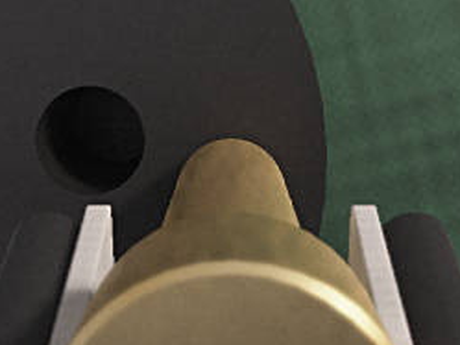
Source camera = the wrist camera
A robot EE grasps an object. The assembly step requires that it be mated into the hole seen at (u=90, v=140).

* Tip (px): (230, 192)
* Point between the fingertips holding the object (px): (230, 295)
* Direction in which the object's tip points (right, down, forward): [0.00, -0.01, 1.00]
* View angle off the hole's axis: 10°
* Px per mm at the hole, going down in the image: 7.6
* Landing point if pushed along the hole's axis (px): (230, 189)
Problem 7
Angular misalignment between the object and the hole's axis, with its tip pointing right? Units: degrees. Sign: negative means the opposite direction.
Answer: 0
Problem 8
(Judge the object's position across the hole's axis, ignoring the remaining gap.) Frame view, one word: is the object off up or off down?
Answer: down
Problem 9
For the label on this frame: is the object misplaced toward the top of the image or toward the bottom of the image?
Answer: Bottom
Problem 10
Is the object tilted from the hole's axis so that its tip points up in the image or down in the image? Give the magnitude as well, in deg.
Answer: 0°
